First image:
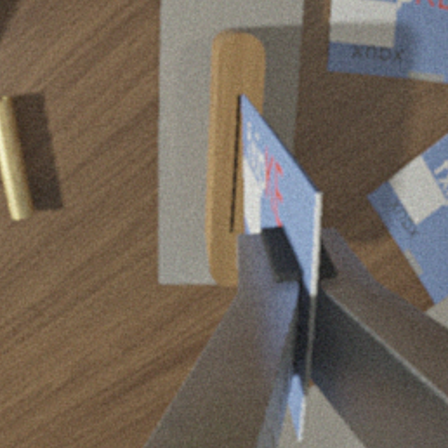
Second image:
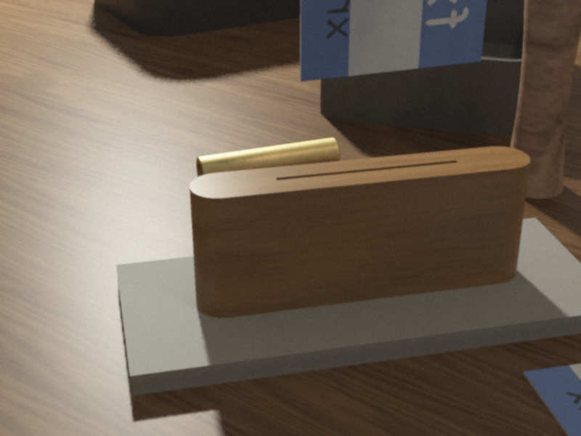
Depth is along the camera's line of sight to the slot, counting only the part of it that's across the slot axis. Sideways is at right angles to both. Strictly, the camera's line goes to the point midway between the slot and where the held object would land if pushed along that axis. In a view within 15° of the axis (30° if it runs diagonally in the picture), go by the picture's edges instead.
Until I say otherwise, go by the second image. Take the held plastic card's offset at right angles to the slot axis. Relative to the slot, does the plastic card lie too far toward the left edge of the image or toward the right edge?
It lies too far toward the right edge.
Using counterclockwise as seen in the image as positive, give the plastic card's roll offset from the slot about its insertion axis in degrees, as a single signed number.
5
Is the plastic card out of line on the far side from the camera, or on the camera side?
On the far side from the camera, 2 mm.
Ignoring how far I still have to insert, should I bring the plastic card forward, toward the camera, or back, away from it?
I should bring it forward.
